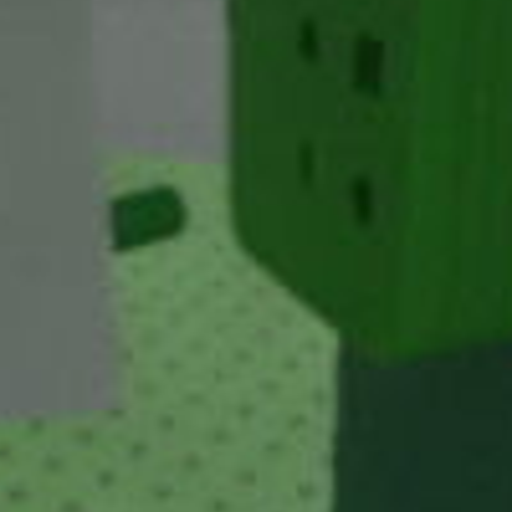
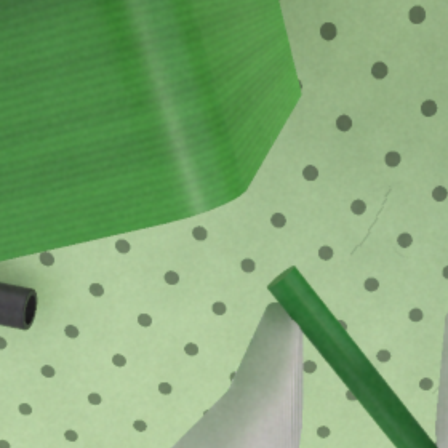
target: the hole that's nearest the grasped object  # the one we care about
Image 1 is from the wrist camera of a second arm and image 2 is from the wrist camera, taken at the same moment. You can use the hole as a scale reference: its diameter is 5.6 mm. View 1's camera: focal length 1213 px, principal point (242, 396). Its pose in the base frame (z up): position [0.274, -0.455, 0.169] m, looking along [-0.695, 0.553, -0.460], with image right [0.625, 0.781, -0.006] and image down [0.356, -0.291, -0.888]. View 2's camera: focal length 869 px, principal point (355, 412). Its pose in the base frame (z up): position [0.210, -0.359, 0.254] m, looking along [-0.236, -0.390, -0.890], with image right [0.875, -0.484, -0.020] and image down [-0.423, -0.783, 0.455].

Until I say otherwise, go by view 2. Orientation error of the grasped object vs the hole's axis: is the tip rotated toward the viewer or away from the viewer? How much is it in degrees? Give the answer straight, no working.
7° away
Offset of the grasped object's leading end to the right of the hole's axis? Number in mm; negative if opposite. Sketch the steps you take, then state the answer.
Tip at (280, 276), hole at (230, 121)
Gap along the axis ≈ 22.8 mm
Pushed straight in, it lands at (237, 121)
Its miss has a component of 6.5 px to the right
Scale that way ≈ 7.19 px/mm
Offset = 6.5 / 7.19 = 0.9 mm
Answer: 0.9
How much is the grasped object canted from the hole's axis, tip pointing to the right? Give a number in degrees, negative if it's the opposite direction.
-23
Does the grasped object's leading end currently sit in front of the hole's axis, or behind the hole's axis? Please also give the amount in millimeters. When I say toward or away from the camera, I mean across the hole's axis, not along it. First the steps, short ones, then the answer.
View 2: tip at (280, 276), hole at (230, 121)
View 1: tip at (168, 211), hole at (362, 201)
Let g be the gap along the axis, d the offset away from view 2's camera, and s the offset to the right in view 2
s ≈ 0.9 mm
In view 2 it looks 22.9 mm out along the axis: 0.99 g - 0.11 d = 22.9
In view 1 it looks -1.8 mm across the axis (down is positive): 0.86 d + 0.51 s = -1.8
Solving: g = 22.8 mm, d = -2.6 mm
Answer: 2.6 mm in front
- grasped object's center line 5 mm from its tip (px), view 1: (131, 221)
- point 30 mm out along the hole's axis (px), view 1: (96, 239)
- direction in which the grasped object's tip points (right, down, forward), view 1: [0.69, -0.30, 0.66]
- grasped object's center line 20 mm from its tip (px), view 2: (360, 376)
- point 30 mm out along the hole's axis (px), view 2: (285, 317)
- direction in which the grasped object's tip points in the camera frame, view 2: [-0.60, -0.74, -0.32]
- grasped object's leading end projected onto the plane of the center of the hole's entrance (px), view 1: (369, 183)
